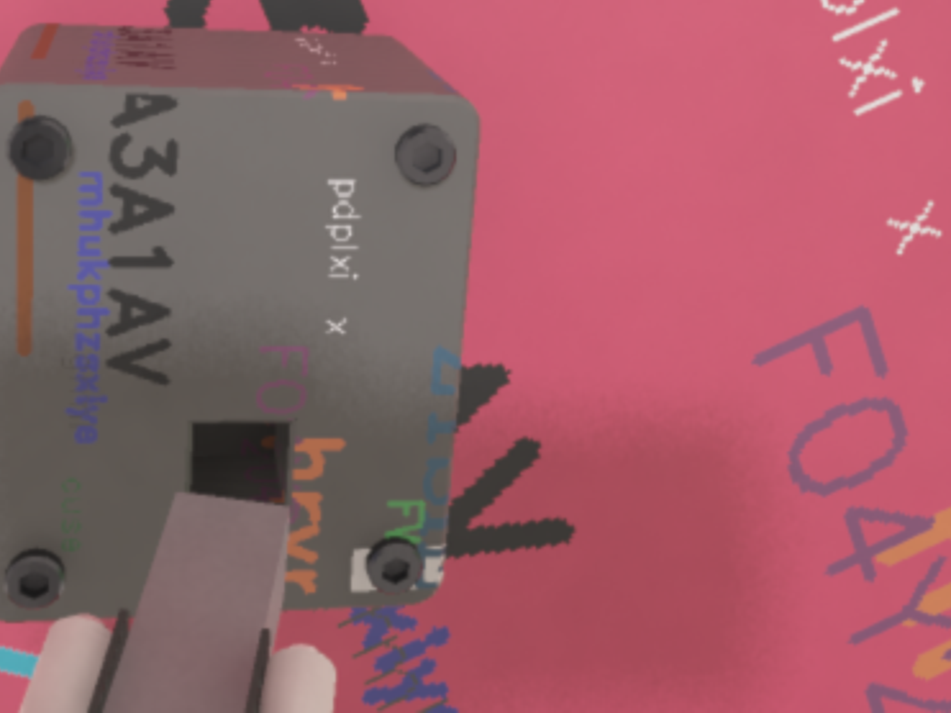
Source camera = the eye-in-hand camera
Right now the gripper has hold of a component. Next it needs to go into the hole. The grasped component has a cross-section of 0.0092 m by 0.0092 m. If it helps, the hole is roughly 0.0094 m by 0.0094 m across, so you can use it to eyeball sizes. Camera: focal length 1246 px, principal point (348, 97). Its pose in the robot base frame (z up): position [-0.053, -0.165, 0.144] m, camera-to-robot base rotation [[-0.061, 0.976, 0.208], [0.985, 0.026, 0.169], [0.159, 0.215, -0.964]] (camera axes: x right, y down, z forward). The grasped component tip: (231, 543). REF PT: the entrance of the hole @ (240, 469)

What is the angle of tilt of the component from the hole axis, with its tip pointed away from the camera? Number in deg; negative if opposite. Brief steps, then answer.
Tip at (231, 543)
10 mm back along its center line: (205, 641)
If it were straight, that would be at (240, 619)
The difference has a component of 18.8 px farther from the camera
At about 11.91 px/mm, that's 18.8 / 11.91 = 1.6 mm
Its tail end leans asin(1.6 / 10) = 9° that way, so its tip points closer to the camera
=> -9
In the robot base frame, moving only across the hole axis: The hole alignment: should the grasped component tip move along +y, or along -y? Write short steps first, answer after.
Move right ≈ 1.7 mm, along [-0.16, 0.99, 0.00]
Move farther from the camera ≈ 3.9 mm, along [0.99, 0.16, 0.00]
y: 1.7 × 0.99 + 3.9 × 0.16 = 2.3 mm
=> +y
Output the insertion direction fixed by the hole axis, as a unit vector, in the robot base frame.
[0.00, 0.00, -1.00]
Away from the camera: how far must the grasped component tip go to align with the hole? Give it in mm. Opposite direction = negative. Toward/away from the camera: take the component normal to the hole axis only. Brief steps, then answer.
Tip at (231, 543), hole at (240, 469)
Gap along the axis ≈ 18.4 mm
Pushed straight in, it lands at (217, 435)
Its miss has a component of 37.3 px closer to the camera
Scale that way ≈ 9.49 px/mm
Offset = 37.3 / 9.49 = 3.9 mm
=> 3.9
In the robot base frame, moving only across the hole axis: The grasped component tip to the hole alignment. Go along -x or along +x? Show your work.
Move right ≈ 1.7 mm, along [-0.16, 0.99, 0.00]
Move farther from the camera ≈ 3.9 mm, along [0.99, 0.16, 0.00]
x: 1.7 × -0.16 + 3.9 × 0.99 = 3.6 mm
=> +x
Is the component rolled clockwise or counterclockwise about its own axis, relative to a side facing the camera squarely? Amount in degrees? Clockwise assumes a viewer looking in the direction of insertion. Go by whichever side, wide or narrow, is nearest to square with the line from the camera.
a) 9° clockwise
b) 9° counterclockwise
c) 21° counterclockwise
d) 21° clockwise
b
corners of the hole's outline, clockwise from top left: (192, 425), (291, 423), (286, 512), (189, 515)
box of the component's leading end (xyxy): [174, 491, 290, 593]
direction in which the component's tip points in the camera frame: [0.10, -0.39, 0.91]
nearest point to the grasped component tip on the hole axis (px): (257, 582)
